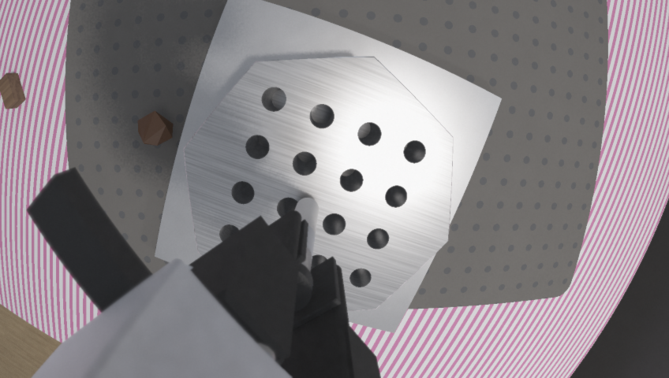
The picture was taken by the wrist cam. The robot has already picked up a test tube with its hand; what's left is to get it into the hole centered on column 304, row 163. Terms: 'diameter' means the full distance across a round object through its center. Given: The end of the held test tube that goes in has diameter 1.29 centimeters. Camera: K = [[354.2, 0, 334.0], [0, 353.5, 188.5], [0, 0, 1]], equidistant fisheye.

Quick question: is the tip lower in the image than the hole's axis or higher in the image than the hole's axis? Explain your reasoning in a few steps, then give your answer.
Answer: Tip at [307, 208], hole at [304, 163]
Gap along the axis ≈ 6.3 mm
Pushed straight in, it lands at [307, 205]
Its miss has a component of 41.4 px down in the image
Scale that way ≈ 1.68 px/mm
Offset = 41.4 / 1.68 = 24.6 mm
Final answer: lower
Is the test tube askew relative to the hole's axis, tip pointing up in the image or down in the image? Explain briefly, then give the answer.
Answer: Tip at [307, 208]
20 mm back along its center line: [305, 217]
If it were straight, that would be at [306, 219]
The difference has a component of 1.9 px up in the image
At about 1.83 px/mm, that's 1.9 / 1.83 = 1.0 mm
Its tail end leans asin(1.0 / 20) = 3° that way, so its tip points down in the image
Final answer: down
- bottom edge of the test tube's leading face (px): [307, 217]
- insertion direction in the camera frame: [-0.04, -0.25, 0.97]
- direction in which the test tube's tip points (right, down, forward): [-0.01, -0.19, 0.98]
